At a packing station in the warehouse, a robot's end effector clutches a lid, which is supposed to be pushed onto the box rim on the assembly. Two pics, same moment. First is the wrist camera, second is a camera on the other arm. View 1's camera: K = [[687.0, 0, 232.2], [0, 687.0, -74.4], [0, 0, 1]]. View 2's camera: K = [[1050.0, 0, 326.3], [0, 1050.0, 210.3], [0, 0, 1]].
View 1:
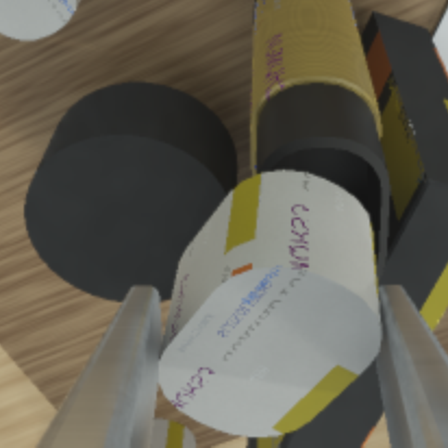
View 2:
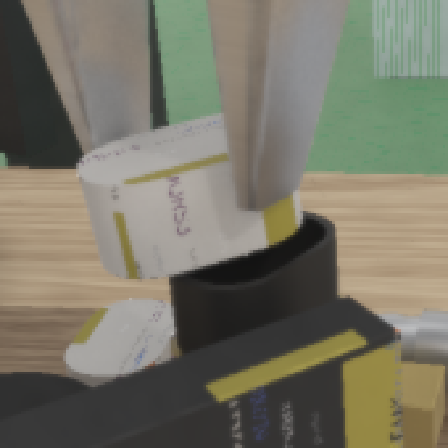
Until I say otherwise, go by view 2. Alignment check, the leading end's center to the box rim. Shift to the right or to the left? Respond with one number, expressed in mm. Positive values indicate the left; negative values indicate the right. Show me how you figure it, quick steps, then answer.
Leading end at (202, 236), box rim at (253, 246)
Gap along the axis ≈ 2.1 mm
Pushed straight on, it lands at (203, 245)
Its miss has a component of 50.1 px to the left
Scale that way ≈ 4.78 px/mm
Offset = 50.1 / 4.78 = 10.5 mm
Answer: -10.5

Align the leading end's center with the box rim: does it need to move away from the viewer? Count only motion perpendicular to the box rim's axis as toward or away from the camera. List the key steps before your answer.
View 2: leading end at (202, 236), box rim at (253, 246)
View 1: leading end at (271, 253), box rim at (321, 224)
Let g be the gap along the axis, d the offset away from view 2's camera, and s the offset to the right in view 2
s ≈ -10.5 mm
In view 2 it looks 3.0 mm out along the axis: 0.9 g + 0.44 d + 0.01 s = 3.0
In view 1 it looks 4.5 mm out along the axis: 0.68 g - 0.57 d - 0.45 s = 4.5
Solving: g = 2.1 mm, d = 2.8 mm
Answer: no

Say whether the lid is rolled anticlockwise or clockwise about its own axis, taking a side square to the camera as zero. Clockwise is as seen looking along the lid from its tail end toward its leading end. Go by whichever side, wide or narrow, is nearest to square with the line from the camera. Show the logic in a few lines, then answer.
Across its leading end, its midline runs from (102, 265) to (297, 208)
Square to the camera, that would run from (100, 257) to (302, 215)
So it's rolled about 11° anticlockwise
Answer: anticlockwise

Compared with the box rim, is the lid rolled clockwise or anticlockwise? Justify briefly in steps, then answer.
Across its leading end, its midline runs from (102, 265) to (297, 208)
Matched to the box rim, that would run from (128, 283) to (266, 195)
So it's rolled about 31° clockwise
Answer: clockwise

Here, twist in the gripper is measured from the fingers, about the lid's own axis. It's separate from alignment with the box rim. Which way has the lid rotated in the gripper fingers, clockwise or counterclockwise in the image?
Clockwise

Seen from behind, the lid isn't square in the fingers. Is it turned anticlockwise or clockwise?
clockwise

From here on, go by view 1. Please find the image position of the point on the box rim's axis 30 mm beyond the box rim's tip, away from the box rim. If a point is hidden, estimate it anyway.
(337, 374)

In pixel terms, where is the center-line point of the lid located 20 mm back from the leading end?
(264, 355)

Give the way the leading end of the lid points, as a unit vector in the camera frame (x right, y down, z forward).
[0.11, -0.39, 0.91]

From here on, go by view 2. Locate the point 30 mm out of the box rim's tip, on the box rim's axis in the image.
(242, 110)

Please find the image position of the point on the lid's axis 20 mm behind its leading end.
(184, 148)

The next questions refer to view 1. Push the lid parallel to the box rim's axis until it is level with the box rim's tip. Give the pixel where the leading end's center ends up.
(271, 245)

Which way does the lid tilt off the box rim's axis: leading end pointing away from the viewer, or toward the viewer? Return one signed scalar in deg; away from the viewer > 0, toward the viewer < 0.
-3

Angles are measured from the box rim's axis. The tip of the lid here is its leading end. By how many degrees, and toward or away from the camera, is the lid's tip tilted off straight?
3 degrees, toward the camera.

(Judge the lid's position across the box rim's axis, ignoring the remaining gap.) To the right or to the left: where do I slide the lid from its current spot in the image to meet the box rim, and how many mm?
To the right, 9.8 mm
